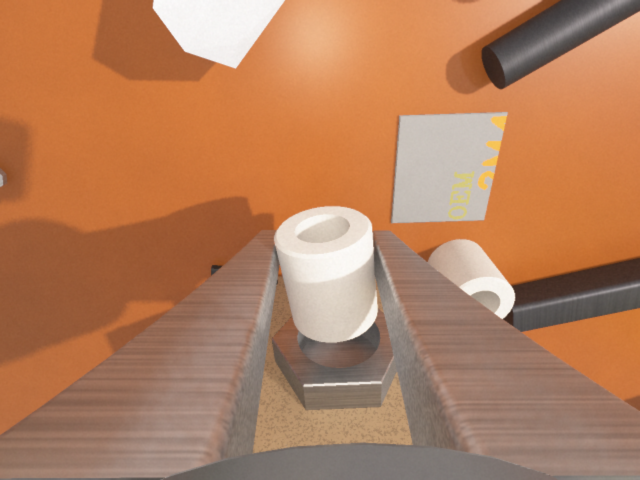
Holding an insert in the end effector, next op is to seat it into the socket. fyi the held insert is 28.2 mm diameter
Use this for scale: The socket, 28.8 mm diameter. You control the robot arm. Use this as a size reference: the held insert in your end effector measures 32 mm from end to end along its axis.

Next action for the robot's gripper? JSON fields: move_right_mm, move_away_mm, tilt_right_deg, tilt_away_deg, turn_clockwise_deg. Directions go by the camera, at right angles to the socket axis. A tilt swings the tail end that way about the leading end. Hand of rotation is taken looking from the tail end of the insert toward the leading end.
{"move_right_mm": 1.0, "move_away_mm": 0.2, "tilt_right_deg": 5, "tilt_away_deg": 2, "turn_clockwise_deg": 0}

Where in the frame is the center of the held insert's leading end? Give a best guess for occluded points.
(334, 309)

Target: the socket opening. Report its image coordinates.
(338, 334)

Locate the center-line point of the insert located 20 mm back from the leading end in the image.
(327, 260)

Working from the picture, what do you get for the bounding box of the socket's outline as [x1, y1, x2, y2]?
[297, 307, 380, 367]

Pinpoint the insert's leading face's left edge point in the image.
(293, 313)

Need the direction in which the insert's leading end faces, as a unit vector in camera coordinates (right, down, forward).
[0.14, 0.84, 0.52]

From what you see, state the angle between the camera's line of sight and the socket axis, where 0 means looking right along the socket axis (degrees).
45°

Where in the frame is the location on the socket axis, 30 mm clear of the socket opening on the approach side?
(336, 262)

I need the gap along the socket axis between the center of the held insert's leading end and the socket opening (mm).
11.5 mm

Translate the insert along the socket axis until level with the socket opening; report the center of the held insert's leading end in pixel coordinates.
(335, 335)

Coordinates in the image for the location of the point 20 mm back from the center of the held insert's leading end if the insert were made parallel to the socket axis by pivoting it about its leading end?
(332, 259)

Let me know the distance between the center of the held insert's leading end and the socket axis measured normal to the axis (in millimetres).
1.0 mm
